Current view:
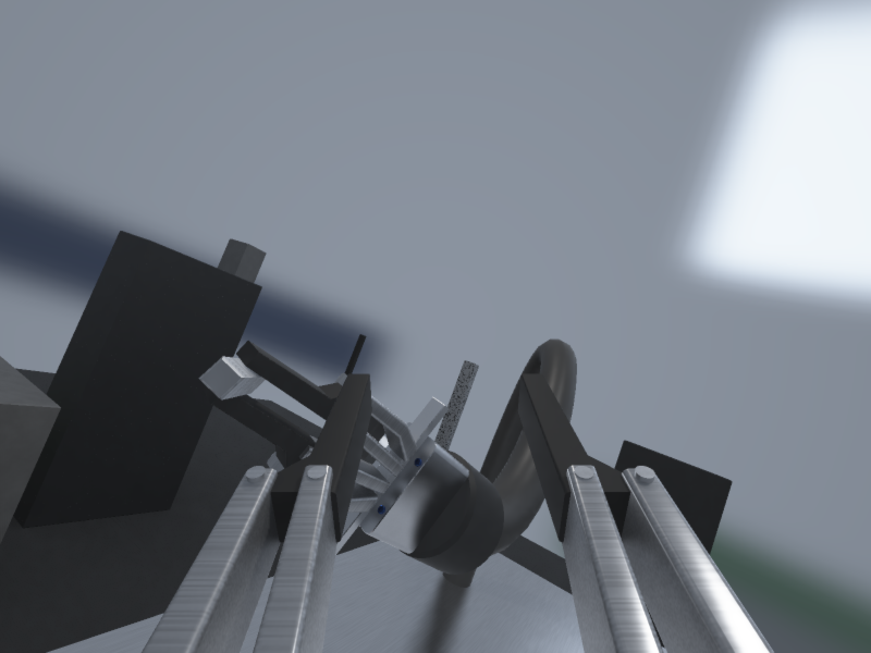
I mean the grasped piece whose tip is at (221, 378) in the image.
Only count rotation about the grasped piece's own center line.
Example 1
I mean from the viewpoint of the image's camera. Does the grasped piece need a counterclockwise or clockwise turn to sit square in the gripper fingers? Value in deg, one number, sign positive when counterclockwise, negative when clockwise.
5
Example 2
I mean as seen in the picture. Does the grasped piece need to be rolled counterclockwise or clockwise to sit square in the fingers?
counterclockwise
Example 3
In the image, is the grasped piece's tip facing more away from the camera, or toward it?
toward
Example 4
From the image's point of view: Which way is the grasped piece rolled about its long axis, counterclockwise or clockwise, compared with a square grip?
clockwise
